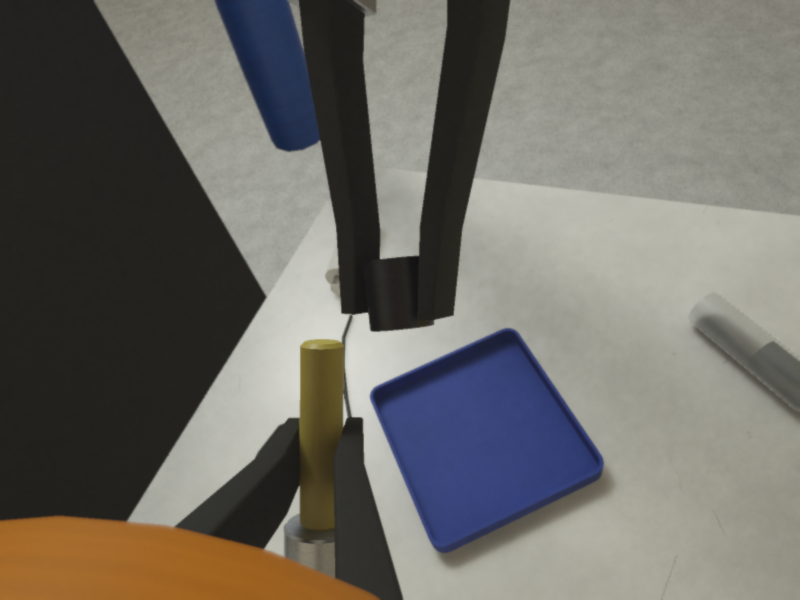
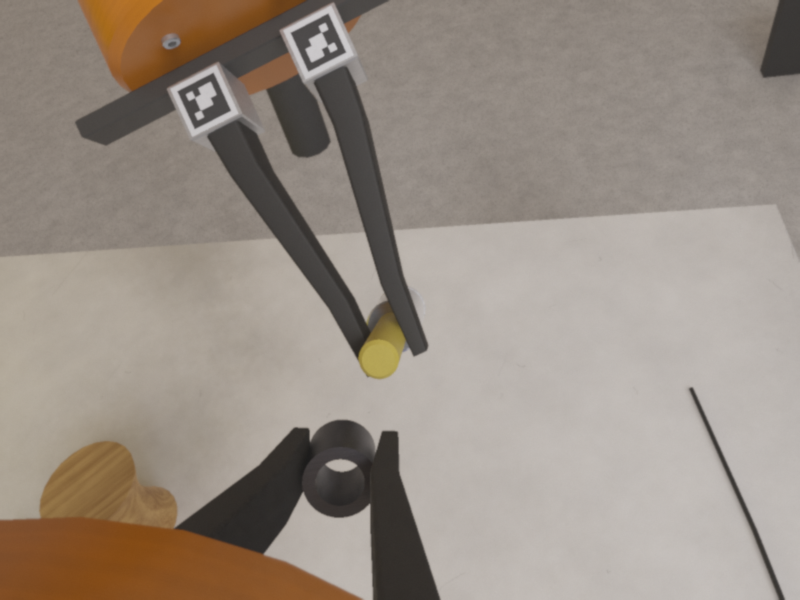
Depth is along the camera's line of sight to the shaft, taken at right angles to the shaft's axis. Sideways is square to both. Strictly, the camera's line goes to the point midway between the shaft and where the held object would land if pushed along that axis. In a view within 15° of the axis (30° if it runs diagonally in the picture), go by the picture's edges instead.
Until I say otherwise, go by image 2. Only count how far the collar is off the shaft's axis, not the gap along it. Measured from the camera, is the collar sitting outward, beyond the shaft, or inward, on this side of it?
Outward

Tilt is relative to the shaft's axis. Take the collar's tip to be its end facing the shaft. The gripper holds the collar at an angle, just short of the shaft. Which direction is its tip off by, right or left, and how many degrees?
Left, 8 degrees
